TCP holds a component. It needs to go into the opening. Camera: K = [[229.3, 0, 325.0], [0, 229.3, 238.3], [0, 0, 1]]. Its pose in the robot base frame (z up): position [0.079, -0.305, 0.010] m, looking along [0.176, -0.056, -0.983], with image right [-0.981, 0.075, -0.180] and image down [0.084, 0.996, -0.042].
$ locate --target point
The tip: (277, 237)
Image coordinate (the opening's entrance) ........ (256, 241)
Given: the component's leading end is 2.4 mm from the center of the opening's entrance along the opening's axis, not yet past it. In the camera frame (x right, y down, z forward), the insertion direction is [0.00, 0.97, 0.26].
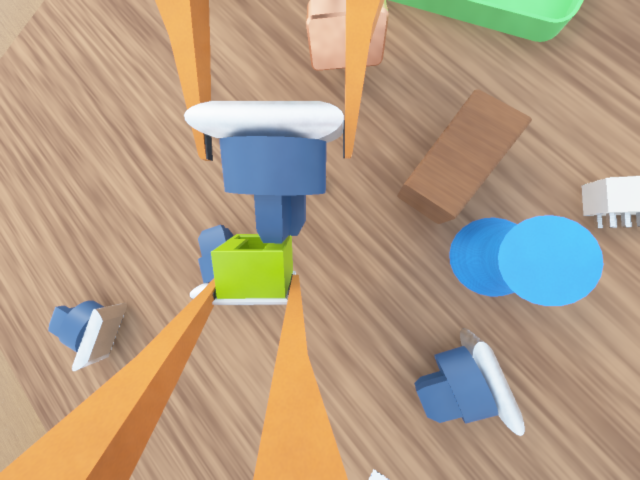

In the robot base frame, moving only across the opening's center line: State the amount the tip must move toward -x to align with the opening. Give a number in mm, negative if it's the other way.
-10.9

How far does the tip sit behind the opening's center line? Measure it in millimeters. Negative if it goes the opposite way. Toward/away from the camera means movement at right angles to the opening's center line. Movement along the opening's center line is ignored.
-4.8

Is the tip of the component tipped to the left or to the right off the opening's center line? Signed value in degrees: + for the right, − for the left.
-1

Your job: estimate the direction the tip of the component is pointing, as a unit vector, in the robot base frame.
[0.15, 0.94, -0.32]

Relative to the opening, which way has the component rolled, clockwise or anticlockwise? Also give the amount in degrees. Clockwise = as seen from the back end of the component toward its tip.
5° clockwise

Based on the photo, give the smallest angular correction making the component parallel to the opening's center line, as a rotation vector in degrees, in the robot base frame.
[1, 0, 1]

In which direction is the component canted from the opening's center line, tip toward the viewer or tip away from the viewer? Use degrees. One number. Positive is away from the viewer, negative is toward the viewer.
2

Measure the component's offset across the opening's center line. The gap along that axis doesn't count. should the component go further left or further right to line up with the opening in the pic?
further left

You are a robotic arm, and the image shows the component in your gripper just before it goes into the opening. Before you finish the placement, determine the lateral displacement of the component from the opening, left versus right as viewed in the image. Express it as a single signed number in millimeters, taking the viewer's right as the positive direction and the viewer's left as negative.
+9.9 mm

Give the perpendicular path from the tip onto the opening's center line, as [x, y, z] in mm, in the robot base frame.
[10.9, -1.5, -0.1]
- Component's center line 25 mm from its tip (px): (275, 183)
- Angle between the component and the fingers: 10°
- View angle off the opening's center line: 75°
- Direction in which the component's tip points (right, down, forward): [-0.02, 0.96, 0.28]
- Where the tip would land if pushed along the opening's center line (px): (278, 242)
